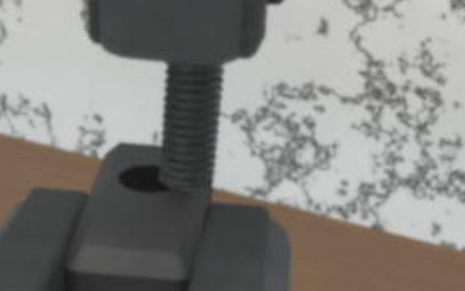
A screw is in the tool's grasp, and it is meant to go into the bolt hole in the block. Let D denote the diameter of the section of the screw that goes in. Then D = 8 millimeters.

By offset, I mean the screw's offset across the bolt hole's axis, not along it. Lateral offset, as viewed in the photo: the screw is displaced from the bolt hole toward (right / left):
Right
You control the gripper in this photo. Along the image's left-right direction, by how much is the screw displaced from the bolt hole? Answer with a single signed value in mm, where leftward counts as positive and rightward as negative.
-5 mm
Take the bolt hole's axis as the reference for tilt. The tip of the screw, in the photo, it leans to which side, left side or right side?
left
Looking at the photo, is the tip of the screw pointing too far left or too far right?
It's pointing too far left.
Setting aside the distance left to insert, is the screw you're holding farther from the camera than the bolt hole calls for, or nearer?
Nearer
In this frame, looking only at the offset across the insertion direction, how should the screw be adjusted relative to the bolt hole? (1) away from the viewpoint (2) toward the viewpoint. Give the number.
1
